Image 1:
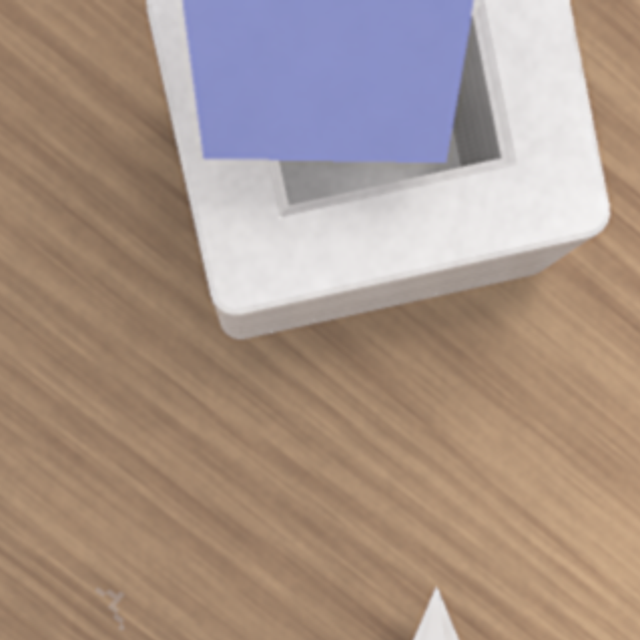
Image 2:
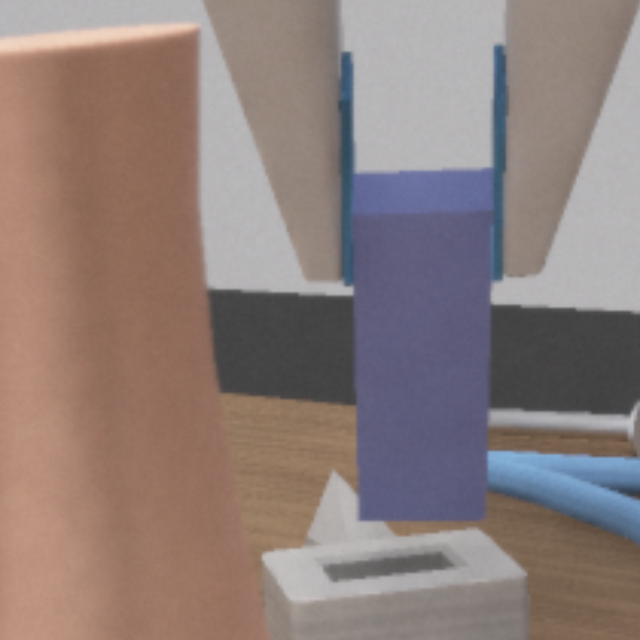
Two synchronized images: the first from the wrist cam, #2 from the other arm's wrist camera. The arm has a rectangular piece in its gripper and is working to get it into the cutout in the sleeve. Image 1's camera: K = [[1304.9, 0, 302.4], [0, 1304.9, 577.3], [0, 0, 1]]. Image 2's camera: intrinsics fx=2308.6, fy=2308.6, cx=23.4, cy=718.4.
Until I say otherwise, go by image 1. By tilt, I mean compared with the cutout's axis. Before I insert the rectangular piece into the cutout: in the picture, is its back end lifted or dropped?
Lifted
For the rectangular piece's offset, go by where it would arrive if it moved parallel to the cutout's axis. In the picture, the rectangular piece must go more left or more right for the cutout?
More right
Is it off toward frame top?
No
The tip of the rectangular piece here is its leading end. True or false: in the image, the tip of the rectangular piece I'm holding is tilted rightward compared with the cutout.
True
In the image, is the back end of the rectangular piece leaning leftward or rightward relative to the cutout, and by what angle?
Leftward, 2°
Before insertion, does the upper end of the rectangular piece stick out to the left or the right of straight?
left
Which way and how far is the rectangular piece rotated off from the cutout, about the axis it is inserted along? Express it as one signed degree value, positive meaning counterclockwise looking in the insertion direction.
-14°
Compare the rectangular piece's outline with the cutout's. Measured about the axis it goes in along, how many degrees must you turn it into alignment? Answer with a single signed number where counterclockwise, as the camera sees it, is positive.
+14 degrees
